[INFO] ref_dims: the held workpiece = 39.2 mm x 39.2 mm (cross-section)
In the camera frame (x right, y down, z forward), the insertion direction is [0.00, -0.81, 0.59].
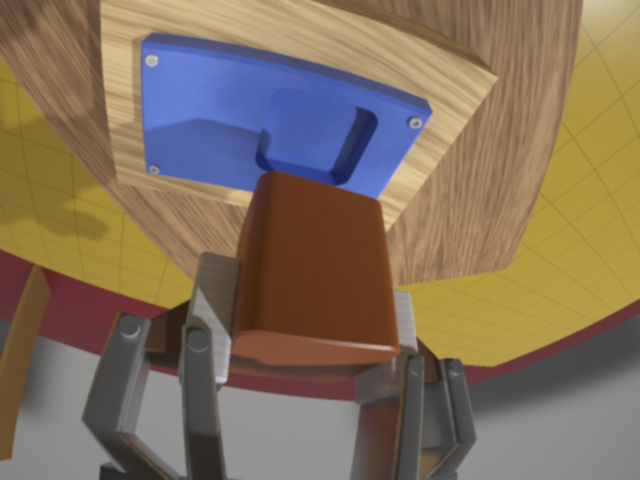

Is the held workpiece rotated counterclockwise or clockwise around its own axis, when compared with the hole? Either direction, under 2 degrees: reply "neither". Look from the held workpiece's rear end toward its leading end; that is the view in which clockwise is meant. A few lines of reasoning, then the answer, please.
Across its leading end, its midline runs from (249, 209) to (357, 235)
Matched to the hole, that would run from (249, 212) to (359, 233)
So it's rolled about 4° clockwise
Answer: clockwise

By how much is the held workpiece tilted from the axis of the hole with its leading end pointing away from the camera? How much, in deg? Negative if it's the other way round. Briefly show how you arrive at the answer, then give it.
If it were straight, the held workpiece would be seen about 51° from end-on
It's seen about 51° from end-on
Its rear end leans 51 - 51 = 0°
Answer: 0

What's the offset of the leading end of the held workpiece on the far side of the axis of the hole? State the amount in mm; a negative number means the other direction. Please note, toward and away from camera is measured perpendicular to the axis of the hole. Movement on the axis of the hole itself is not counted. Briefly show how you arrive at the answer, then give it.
Leading end at (305, 223), hole at (313, 142)
Gap along the axis ≈ 35.4 mm
Pushed straight in, it lands at (308, 154)
Its miss has a component of 12.2 px away from the camera
Scale that way ≈ 1.98 px/mm
Offset = 12.2 / 1.98 = 6.2 mm
Answer: 6.2

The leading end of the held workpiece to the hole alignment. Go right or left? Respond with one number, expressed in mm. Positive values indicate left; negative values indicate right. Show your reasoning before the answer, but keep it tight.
Leading end at (305, 223), hole at (313, 142)
Gap along the axis ≈ 35.4 mm
Pushed straight in, it lands at (308, 154)
Its miss has a component of 4.5 px left
Scale that way ≈ 2.55 px/mm
Offset = 4.5 / 2.55 = 1.8 mm
Answer: -1.8

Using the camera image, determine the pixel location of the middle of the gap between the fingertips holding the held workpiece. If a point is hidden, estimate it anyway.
(304, 290)

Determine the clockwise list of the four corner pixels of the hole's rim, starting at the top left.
(273, 84), (383, 114), (344, 188), (252, 168)

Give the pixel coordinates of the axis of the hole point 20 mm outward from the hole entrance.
(312, 177)

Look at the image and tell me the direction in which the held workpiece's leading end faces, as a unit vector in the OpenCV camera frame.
[0.00, -0.81, 0.59]

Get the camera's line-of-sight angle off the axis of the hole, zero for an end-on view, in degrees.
37 degrees
